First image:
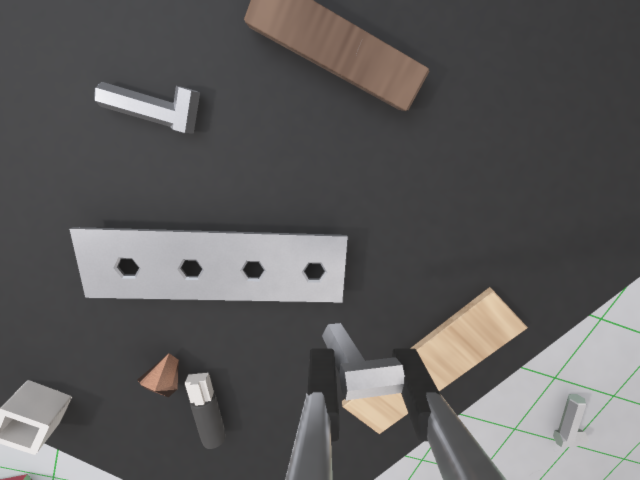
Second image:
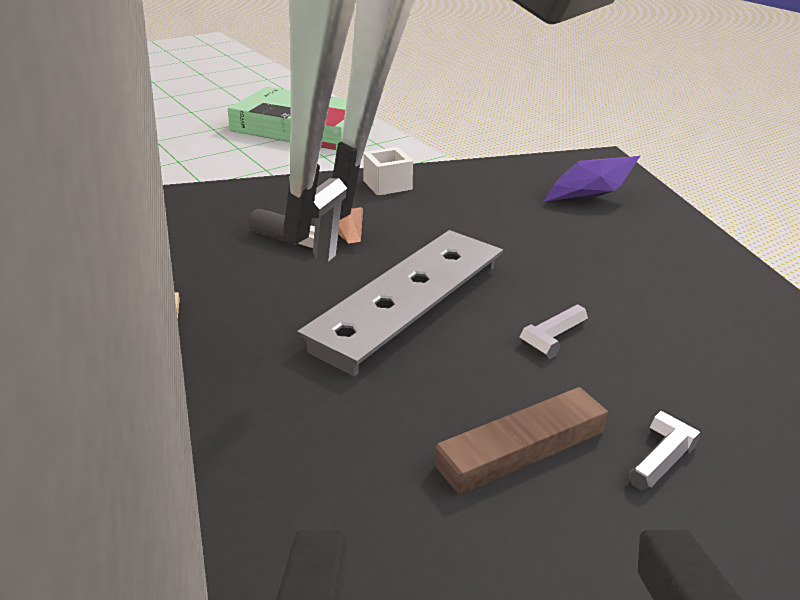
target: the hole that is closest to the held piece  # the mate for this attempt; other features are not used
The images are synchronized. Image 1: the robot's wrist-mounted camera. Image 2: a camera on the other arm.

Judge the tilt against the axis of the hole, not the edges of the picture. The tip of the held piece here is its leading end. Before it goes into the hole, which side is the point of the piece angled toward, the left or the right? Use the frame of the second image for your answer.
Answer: It's angled toward the left.

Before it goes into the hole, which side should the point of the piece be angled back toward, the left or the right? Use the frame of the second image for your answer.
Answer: It should be angled back toward the right.

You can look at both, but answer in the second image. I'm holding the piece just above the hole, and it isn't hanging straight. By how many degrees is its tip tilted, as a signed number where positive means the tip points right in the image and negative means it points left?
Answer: -6°

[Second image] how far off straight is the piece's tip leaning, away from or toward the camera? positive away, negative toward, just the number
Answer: +15°

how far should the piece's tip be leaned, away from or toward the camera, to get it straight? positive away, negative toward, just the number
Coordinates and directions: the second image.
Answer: -15°

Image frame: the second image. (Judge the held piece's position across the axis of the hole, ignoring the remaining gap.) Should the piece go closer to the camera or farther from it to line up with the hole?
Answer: Farther

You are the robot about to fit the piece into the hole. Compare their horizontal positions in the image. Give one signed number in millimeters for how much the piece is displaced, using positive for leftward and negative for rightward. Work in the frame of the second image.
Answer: +8.3 mm
